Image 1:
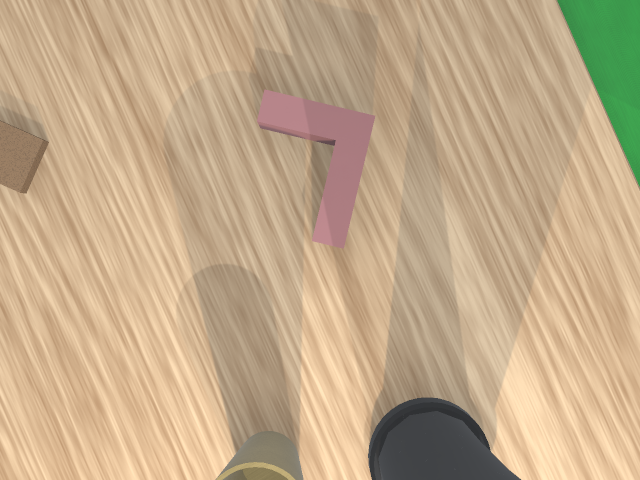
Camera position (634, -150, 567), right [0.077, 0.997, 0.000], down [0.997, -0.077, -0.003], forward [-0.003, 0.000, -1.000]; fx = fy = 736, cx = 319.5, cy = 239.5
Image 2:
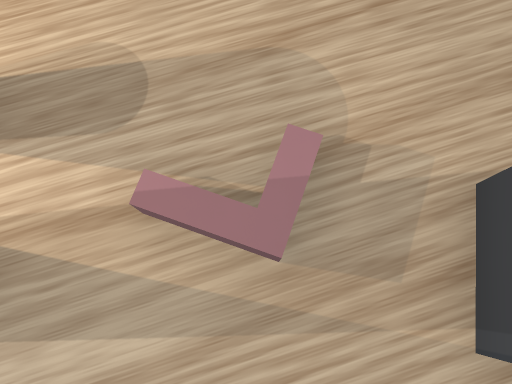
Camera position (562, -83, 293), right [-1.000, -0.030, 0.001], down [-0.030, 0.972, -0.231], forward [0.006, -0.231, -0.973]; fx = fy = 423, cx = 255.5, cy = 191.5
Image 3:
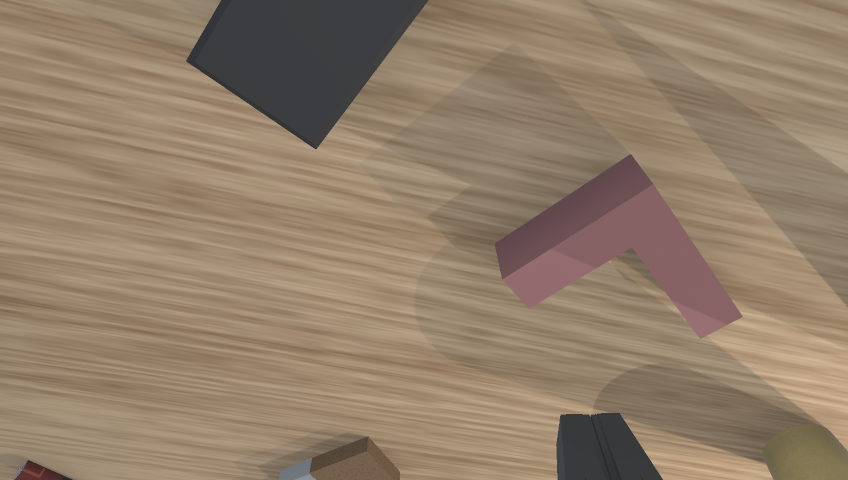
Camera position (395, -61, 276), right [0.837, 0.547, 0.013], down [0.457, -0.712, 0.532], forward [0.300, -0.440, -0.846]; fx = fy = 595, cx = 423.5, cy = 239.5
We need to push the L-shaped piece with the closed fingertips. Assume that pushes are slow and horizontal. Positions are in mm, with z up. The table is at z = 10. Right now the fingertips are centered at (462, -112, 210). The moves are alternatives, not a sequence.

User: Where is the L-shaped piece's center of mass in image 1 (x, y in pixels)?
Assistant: (327, 157)

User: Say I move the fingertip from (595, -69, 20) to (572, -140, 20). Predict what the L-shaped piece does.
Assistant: It slides along with almost no turn.

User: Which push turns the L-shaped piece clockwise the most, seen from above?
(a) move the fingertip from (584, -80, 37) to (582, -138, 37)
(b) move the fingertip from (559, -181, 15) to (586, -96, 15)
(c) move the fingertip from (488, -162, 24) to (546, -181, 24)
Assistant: (a)

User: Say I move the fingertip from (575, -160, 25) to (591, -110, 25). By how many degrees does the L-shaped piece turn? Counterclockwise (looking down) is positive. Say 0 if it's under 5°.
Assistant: 23

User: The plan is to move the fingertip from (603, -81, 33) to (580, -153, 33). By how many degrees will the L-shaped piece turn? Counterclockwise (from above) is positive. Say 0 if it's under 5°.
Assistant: -28

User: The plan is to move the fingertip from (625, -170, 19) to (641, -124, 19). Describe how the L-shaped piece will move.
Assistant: It slides, and turns counterclockwise by about 25° (seen from above).
